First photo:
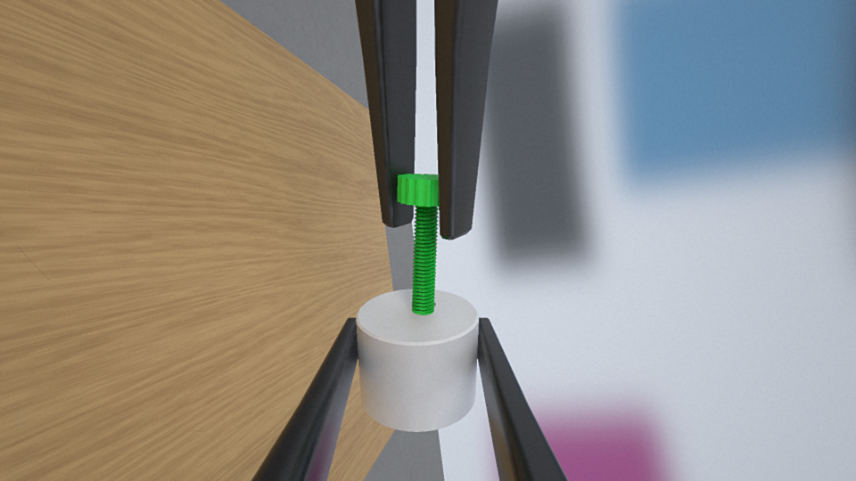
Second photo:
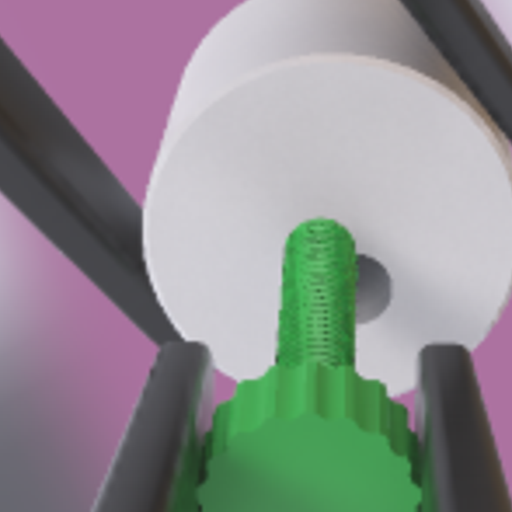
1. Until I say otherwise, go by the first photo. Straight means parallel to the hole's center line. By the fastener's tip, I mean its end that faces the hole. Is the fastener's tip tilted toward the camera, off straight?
Yes.
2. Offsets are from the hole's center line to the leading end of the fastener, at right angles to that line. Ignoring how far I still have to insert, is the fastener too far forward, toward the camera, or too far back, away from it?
It's too far forward.
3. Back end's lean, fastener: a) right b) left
a
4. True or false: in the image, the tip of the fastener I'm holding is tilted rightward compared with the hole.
False
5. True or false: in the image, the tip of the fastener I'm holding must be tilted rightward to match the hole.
True
